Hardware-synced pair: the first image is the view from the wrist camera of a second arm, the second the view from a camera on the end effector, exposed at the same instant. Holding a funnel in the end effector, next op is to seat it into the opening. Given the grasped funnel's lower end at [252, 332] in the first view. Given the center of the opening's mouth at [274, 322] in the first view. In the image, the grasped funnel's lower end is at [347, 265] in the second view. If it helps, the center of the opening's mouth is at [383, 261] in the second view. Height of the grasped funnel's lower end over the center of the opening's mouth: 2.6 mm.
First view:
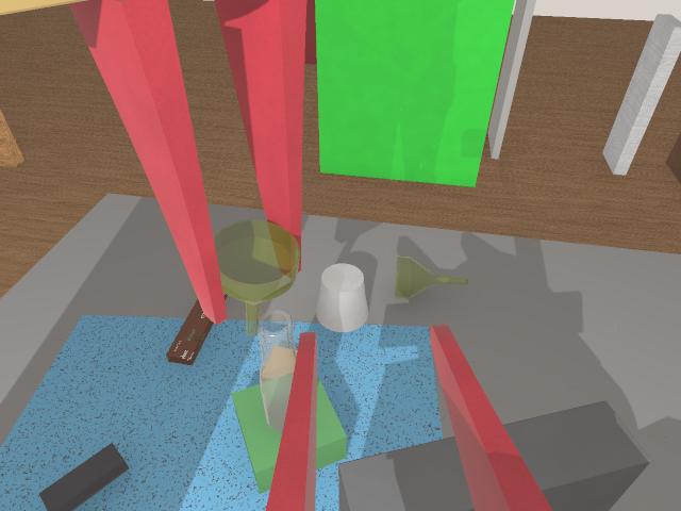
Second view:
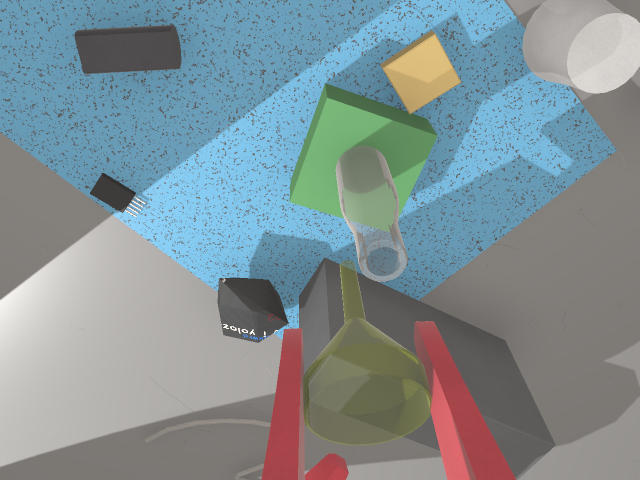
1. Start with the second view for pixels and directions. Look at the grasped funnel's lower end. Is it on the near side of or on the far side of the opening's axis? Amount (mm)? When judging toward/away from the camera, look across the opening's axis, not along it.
Near side, 2.9 mm

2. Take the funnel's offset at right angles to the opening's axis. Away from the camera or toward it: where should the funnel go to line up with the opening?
Away from it

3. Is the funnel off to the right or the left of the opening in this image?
The left

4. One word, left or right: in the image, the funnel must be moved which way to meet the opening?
right

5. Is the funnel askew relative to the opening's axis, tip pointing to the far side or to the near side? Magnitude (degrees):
Near side, 11 degrees

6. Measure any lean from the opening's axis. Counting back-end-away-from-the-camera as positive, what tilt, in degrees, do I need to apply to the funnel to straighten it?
-11 degrees
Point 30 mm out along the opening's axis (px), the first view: [269, 279]
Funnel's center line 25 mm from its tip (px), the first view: [253, 301]
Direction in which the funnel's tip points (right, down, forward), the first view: [-0.15, 0.67, 0.72]
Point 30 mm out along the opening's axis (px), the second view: [395, 312]
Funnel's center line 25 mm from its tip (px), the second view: [354, 318]
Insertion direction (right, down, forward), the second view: [-0.03, -0.50, 0.86]
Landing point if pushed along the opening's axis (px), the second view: [346, 261]
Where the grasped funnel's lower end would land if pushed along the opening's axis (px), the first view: [252, 335]
